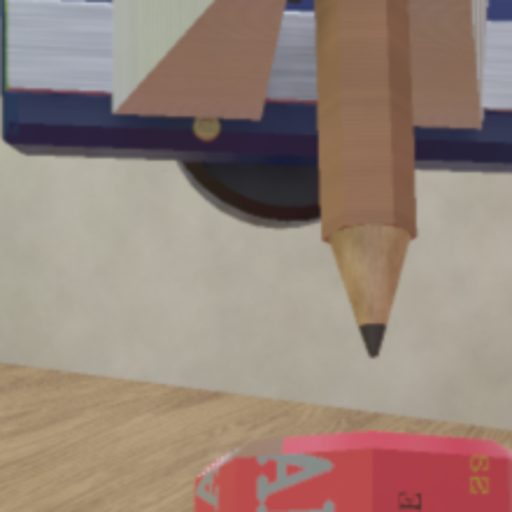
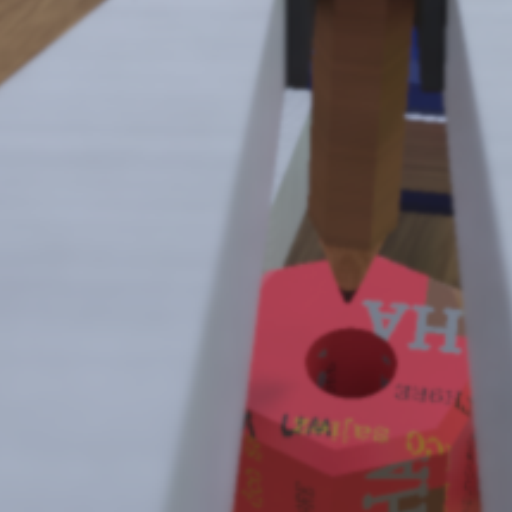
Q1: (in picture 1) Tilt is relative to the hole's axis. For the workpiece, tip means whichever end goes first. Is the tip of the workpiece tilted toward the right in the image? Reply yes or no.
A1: yes
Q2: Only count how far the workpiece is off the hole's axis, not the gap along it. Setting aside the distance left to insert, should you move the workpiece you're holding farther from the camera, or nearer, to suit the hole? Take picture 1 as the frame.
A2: Nearer
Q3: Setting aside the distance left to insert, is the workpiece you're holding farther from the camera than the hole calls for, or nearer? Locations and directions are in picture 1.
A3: Farther
